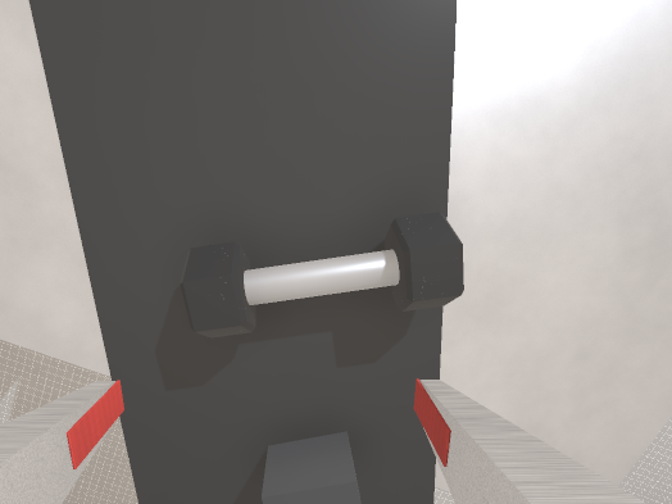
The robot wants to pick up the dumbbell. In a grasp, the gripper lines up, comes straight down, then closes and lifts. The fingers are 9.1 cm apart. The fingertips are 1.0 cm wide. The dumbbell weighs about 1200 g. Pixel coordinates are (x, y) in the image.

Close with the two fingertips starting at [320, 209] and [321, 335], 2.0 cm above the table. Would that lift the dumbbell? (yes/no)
yes
